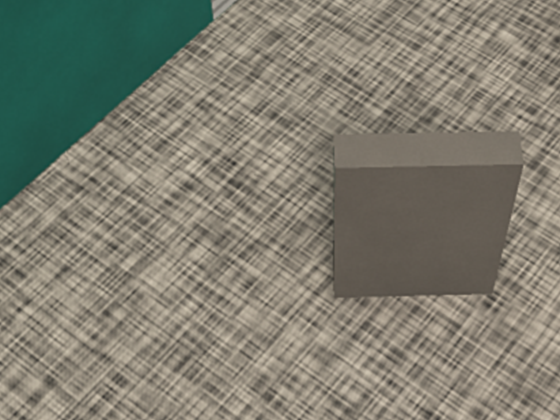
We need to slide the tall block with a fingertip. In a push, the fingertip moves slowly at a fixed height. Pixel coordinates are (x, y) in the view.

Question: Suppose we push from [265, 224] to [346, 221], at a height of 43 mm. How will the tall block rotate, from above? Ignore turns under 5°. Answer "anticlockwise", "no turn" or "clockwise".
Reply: no turn
